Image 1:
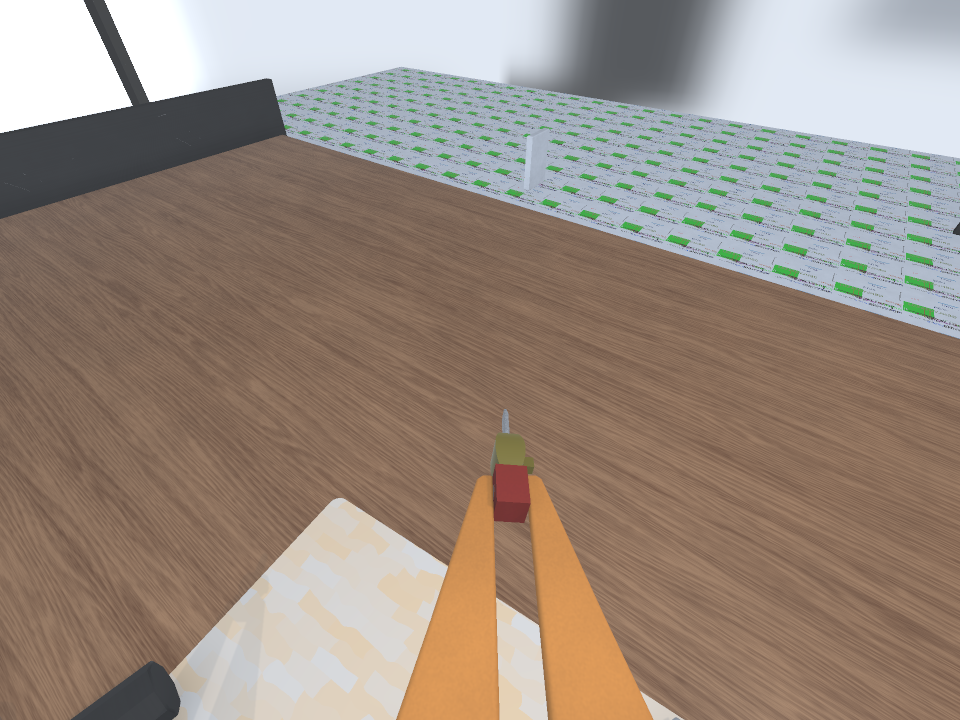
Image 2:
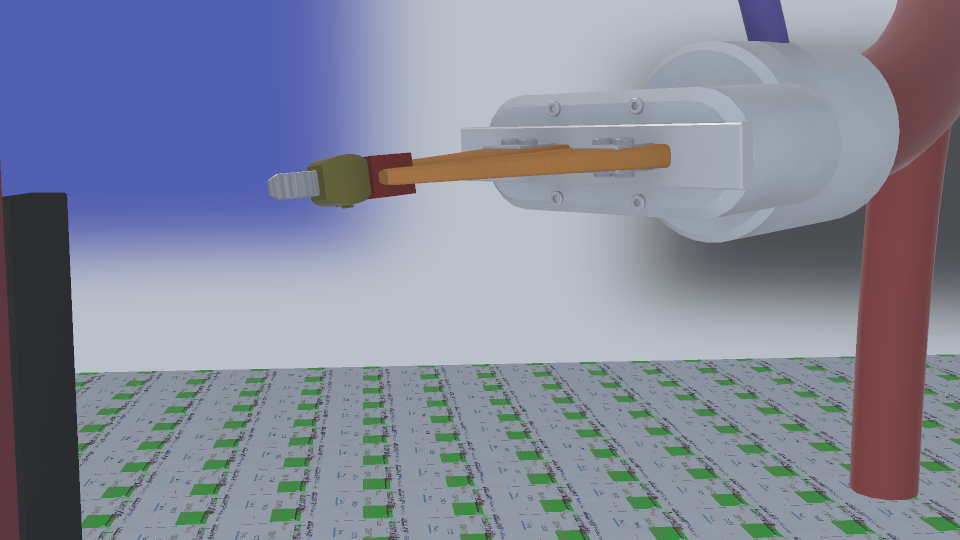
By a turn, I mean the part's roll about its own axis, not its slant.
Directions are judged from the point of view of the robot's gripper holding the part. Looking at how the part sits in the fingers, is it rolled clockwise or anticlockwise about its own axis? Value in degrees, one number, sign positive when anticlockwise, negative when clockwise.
-6.6
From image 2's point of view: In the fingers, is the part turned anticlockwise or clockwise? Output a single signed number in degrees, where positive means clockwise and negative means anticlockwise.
-6.6
